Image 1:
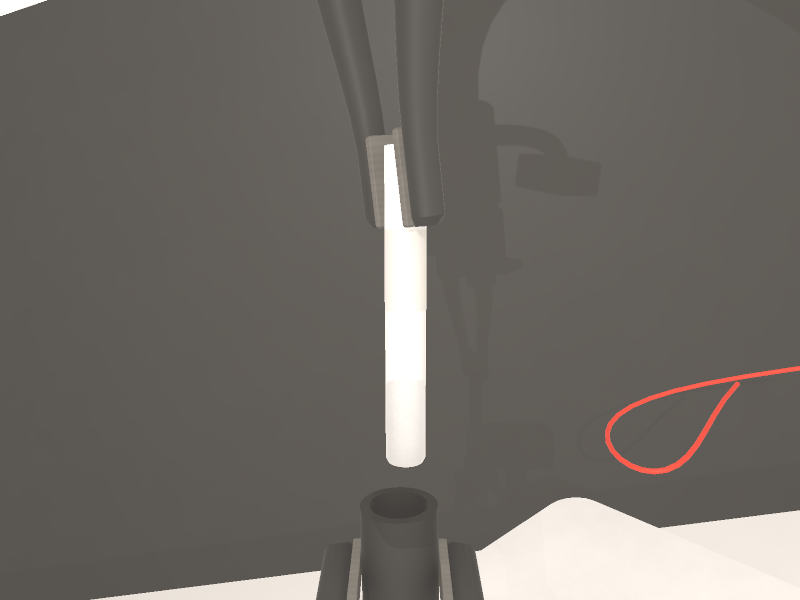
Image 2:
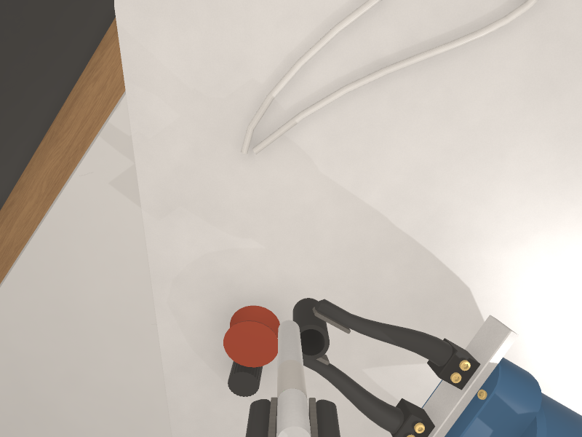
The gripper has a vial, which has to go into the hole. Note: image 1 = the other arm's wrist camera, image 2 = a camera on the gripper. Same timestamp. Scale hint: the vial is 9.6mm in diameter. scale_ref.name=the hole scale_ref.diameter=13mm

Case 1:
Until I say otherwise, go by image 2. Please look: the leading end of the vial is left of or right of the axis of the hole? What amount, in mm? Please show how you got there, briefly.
Tip at (288, 329), hole at (310, 342)
Gap along the axis ≈ 4.9 mm
Pushed straight in, it lands at (288, 325)
Its miss has a component of 21.5 px left
Scale that way ≈ 2.17 px/mm
Offset = 21.5 / 2.17 = 9.9 mm
=> left, 9.9 mm
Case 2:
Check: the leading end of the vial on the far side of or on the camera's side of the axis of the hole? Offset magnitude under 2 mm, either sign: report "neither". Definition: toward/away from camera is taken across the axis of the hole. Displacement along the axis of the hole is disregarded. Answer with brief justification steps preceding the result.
Image 2: tip at (288, 329), hole at (310, 342)
Image 1: tip at (405, 459), hole at (398, 504)
Let g be the gap along the axis, d the offset away from image 2's camera, and s the offset to the right in image 2
s ≈ -9.9 mm
In image 2 it looks -6.3 mm out along the axis: 0.43 g + 0.9 d + 0.05 s = -6.3
In image 1 it looks 10.2 mm out along the axis: 0.9 g - 0.24 d - 0.37 s = 10.2
Solving: g = 4.9 mm, d = -8.8 mm
=> camera's side
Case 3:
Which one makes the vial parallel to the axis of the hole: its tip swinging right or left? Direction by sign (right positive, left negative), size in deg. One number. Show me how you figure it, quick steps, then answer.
Tip at (288, 329)
50 mm back along its center line: (291, 392)
If it were straight, that would be at (286, 392)
The difference has a component of 5.1 px right
At about 3.02 px/mm, that's 5.1 / 3.02 = 1.7 mm
Its back end leans asin(1.7 / 50) = 2° that way, so its tip points left
=> 2
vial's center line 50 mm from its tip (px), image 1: (405, 254)
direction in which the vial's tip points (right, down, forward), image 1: [0.00, 0.99, 0.15]
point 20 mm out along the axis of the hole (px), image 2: (312, 363)
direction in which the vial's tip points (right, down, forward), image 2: [-0.02, -0.16, 0.99]
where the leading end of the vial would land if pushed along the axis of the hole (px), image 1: (405, 479)
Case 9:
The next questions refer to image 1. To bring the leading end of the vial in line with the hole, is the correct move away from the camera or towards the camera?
towards
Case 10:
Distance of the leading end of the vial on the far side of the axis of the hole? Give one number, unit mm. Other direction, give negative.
13.1
